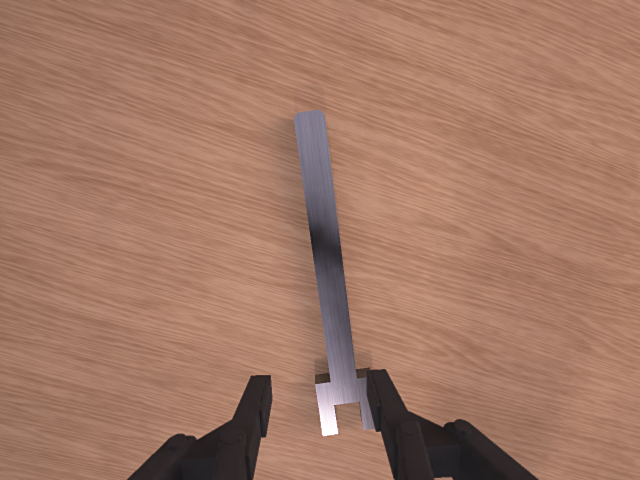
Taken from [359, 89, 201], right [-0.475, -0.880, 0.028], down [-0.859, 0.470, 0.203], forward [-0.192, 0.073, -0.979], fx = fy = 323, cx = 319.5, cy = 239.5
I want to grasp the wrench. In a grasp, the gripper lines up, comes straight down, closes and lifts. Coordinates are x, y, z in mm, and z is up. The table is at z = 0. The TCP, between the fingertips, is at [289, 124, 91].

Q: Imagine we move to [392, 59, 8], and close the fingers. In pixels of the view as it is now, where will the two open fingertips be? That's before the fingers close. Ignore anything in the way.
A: [297, 94] and [362, 92]

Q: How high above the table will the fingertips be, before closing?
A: 8 mm

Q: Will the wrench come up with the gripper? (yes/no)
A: no

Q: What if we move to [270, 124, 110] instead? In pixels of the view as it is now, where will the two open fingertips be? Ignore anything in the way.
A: [291, 465] and [398, 459]
